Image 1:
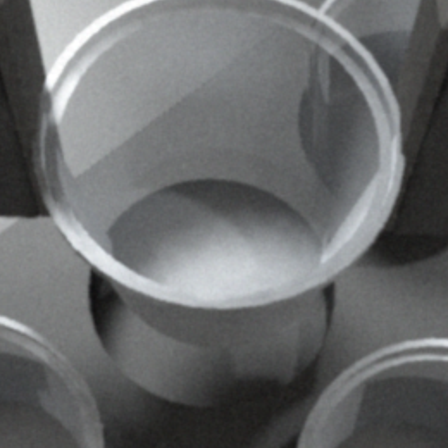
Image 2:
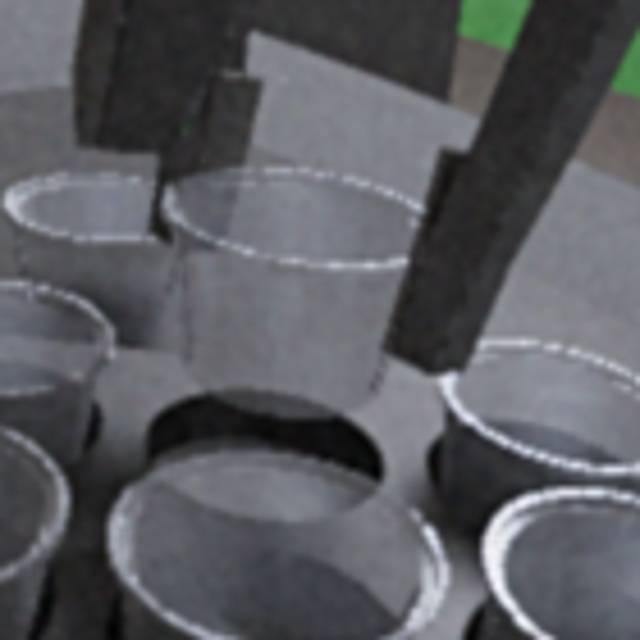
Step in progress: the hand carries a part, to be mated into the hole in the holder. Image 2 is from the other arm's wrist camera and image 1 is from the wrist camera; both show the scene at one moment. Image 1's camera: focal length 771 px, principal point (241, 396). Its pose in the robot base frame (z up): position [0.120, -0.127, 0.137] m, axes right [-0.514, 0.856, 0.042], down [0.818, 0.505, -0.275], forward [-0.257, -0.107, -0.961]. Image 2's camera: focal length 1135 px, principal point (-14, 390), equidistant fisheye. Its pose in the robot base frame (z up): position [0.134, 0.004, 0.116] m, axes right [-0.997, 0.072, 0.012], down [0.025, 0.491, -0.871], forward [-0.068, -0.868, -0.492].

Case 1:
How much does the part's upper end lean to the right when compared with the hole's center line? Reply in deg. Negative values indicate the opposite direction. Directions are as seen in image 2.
0
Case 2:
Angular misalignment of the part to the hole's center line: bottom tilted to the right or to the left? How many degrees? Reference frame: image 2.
0°
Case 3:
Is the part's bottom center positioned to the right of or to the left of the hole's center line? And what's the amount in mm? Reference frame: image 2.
right, 0.6 mm
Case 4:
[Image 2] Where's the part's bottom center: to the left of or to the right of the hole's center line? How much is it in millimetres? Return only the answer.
right, 0.6 mm
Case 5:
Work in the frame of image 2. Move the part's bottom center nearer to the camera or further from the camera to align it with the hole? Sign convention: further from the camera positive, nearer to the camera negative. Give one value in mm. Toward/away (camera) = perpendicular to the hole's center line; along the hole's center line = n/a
0.4
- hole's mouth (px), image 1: (212, 287)
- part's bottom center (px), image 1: (217, 243)
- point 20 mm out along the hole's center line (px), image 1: (213, 233)
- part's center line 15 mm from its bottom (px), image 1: (218, 191)
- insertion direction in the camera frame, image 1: [-0.04, 0.27, 0.96]
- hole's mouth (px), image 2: (265, 448)
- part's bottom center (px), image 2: (282, 366)
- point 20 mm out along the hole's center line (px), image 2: (281, 347)
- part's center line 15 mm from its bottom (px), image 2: (294, 284)
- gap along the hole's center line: 16.8 mm
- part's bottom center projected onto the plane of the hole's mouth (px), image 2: (268, 450)
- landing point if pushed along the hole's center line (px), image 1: (216, 287)
